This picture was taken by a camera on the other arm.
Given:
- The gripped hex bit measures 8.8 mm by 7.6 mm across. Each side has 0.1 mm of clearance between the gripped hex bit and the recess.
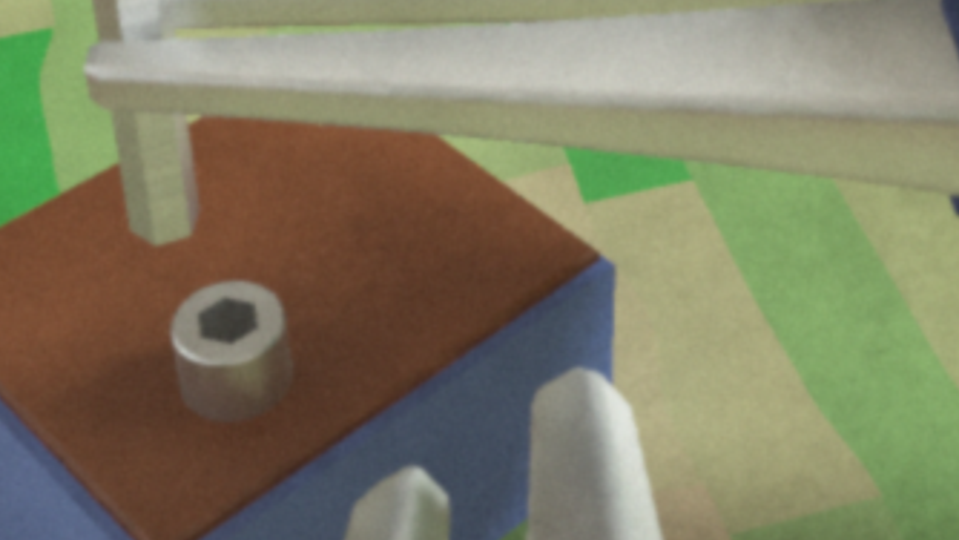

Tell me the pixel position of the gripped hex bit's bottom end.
(165, 223)
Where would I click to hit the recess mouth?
(228, 320)
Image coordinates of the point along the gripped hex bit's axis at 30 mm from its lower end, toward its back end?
(136, 35)
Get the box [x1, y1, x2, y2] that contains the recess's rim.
[197, 297, 258, 343]
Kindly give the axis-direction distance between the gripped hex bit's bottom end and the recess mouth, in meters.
0.0234 m
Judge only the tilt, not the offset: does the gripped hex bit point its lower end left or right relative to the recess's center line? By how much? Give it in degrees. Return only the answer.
left, 0.5°
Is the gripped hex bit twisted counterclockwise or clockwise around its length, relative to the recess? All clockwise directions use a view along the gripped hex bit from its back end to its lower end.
clockwise
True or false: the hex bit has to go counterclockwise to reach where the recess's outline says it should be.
True.
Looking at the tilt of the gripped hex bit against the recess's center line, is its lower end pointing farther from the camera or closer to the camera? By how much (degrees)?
farther, 0.4°
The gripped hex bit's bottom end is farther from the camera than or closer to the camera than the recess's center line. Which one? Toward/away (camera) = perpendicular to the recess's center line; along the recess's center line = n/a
closer
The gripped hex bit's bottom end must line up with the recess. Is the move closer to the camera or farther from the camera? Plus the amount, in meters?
farther, 0.0044 m
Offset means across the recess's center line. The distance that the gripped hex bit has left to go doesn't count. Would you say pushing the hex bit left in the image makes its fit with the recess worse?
Yes
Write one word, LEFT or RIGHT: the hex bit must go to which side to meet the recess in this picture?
RIGHT
